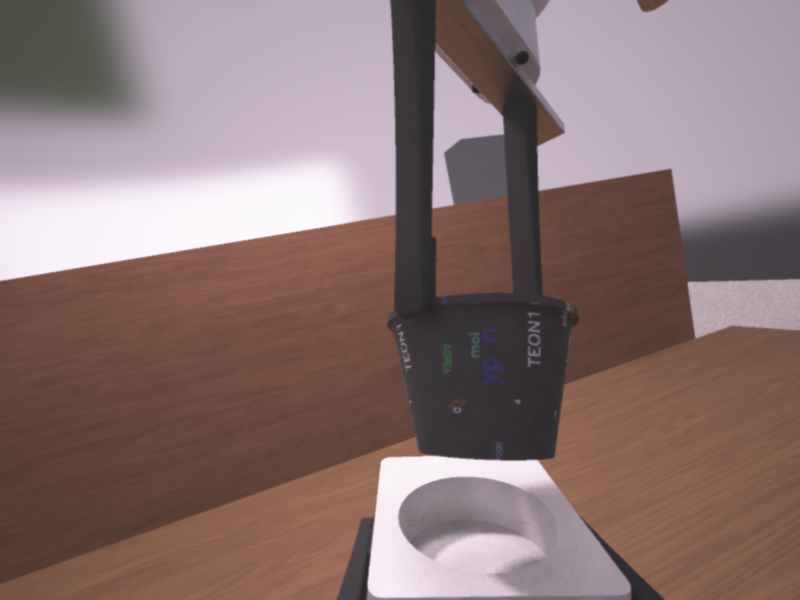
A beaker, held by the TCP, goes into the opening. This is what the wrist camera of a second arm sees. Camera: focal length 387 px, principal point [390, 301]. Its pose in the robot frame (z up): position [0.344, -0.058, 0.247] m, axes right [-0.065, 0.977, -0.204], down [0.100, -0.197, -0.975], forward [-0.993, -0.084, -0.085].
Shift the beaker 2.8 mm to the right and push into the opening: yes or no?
No. That move goes the wrong way. Tilt the beaker's tail end 20° nearer to the camera, pivoting on its leading end. Move the beaker 2.8 mm to the left. Then guide it straight in.
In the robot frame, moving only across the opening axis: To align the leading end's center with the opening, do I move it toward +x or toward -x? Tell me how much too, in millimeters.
-x, 0.2 mm
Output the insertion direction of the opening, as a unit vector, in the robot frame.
[0.04, -0.16, -0.99]
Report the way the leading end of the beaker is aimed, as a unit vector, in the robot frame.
[0.38, -0.18, -0.91]
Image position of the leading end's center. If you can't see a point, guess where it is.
[484, 453]
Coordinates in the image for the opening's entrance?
[474, 515]
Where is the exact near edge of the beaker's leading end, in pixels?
[484, 460]
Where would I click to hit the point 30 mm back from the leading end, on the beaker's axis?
[478, 338]
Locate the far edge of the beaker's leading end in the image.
[483, 448]
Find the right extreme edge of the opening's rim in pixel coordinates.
[556, 522]
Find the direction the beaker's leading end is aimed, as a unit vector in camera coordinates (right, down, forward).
[-0.02, 0.96, -0.28]
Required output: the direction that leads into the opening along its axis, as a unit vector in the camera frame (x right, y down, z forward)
[0.04, 1.00, 0.05]
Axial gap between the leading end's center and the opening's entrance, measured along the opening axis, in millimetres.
16.6 mm
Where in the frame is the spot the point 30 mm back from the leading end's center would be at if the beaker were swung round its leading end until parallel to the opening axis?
[481, 337]
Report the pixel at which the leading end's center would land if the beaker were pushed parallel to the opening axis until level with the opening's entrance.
[485, 515]
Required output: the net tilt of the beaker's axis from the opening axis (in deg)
20°
